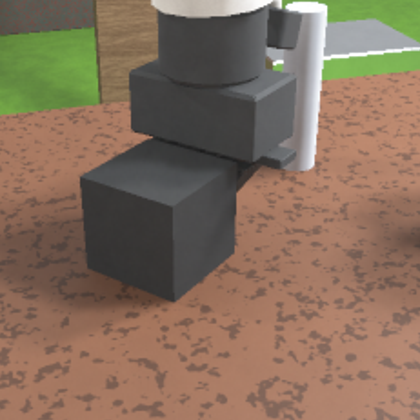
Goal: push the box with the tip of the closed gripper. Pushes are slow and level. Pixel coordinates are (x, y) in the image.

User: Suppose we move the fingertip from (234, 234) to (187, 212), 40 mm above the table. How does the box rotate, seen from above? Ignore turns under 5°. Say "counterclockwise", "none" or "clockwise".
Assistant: none
